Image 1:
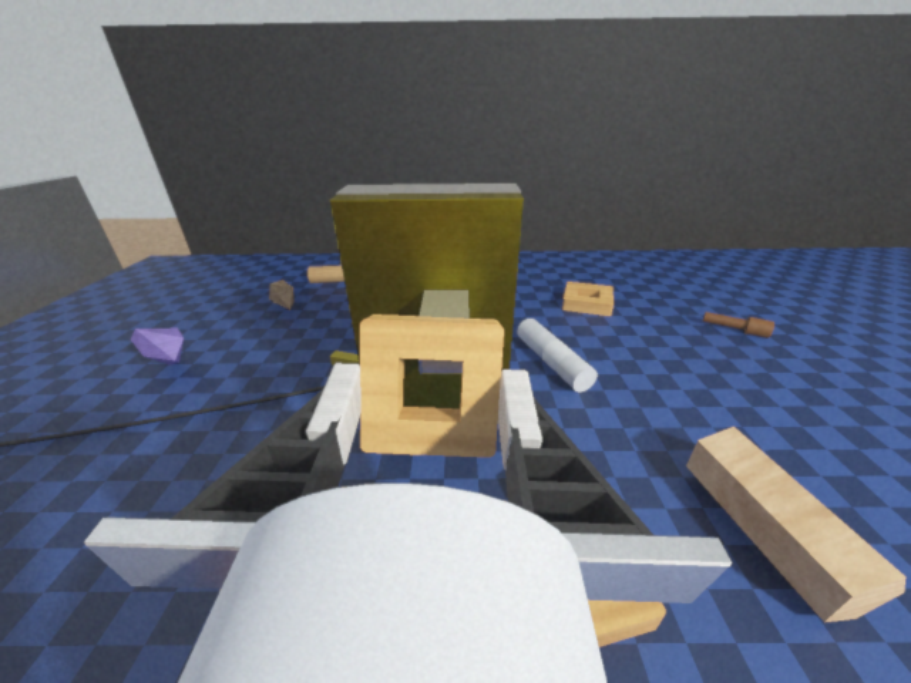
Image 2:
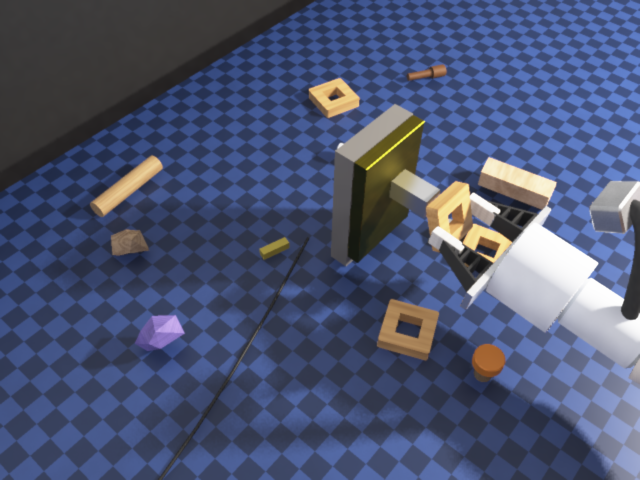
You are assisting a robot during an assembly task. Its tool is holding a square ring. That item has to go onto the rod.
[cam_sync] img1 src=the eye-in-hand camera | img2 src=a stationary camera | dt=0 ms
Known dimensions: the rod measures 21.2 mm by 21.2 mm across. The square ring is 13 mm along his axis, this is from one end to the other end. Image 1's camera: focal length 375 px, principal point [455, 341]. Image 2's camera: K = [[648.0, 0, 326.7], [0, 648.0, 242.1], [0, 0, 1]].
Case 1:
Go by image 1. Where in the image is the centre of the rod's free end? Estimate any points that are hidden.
[443, 355]
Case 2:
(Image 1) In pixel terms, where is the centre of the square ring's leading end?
[432, 380]
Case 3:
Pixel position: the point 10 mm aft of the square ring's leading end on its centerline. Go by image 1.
[430, 388]
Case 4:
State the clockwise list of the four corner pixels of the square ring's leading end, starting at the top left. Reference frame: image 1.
[368, 314], [500, 319], [492, 441], [369, 436]
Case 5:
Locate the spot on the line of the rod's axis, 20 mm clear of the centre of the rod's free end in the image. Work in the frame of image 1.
[441, 385]
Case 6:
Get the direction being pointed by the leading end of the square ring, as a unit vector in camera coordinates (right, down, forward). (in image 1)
[0.01, -0.19, 0.98]
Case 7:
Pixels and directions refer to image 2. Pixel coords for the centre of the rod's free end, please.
[433, 204]
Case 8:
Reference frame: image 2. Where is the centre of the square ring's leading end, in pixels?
[444, 216]
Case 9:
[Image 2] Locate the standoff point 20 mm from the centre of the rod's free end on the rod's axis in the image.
[451, 215]
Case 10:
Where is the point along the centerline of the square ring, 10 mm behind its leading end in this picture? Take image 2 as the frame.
[453, 218]
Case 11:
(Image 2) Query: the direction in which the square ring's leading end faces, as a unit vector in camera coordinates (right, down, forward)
[-0.72, -0.25, 0.65]
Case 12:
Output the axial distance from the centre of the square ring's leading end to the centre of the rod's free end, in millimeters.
15.0 mm
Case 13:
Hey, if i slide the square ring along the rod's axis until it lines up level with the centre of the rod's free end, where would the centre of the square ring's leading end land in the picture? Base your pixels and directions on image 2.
[430, 207]
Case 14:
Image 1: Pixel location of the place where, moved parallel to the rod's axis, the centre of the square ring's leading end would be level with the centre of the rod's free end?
[434, 357]
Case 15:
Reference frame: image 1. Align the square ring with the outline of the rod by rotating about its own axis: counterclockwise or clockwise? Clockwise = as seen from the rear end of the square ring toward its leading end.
counterclockwise
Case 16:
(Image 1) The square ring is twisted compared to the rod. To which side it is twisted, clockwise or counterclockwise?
Clockwise
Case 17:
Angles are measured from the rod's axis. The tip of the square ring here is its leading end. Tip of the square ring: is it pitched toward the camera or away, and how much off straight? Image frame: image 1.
Away, 21°
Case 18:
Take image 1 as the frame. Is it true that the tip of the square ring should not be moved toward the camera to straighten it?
No
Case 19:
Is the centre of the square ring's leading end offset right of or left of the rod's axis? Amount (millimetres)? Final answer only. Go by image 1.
left, 3.5 mm
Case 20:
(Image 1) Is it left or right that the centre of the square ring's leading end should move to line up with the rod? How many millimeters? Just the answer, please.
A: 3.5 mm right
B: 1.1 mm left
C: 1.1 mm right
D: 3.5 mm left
A
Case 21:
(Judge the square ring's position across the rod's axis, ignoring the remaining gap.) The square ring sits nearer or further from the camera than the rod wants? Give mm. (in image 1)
Further, 1.6 mm.
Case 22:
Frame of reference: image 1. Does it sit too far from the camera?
Yes.
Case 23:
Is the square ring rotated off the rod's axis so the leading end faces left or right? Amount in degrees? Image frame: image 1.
right, 2 degrees
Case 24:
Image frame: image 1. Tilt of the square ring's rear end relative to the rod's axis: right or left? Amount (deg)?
left, 2 degrees
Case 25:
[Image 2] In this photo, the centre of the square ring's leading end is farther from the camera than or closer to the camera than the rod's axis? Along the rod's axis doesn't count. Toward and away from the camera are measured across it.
closer
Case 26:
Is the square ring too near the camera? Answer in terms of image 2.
Yes
